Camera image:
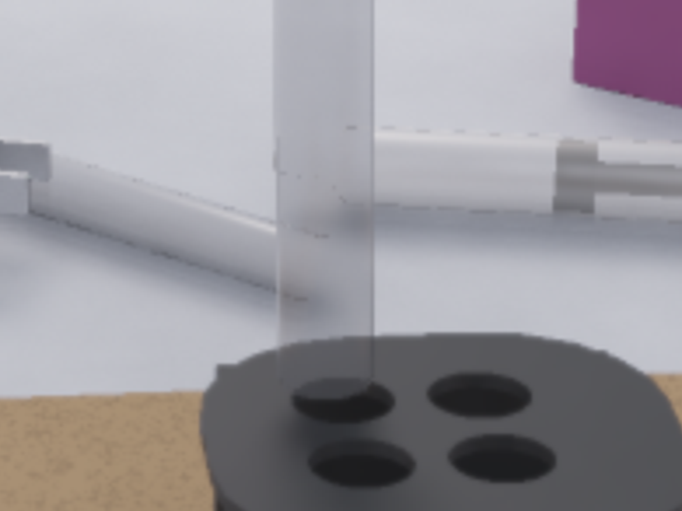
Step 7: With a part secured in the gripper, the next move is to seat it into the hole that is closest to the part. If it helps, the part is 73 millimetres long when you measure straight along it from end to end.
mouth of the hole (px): [343, 400]
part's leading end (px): [325, 381]
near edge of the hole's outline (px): [342, 423]
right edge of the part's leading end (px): [369, 381]
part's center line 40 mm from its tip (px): [324, 33]
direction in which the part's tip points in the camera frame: [0.09, 0.90, 0.43]
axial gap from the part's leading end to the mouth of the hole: 3.3 mm
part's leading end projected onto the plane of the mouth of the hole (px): [325, 408]
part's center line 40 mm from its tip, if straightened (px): [335, 36]
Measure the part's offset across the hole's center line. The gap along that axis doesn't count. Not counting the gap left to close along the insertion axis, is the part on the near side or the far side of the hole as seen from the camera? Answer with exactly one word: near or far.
near
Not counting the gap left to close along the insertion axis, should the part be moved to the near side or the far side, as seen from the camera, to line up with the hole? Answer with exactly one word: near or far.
far
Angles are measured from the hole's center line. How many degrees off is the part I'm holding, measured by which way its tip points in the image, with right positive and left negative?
2°
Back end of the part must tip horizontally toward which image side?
Right
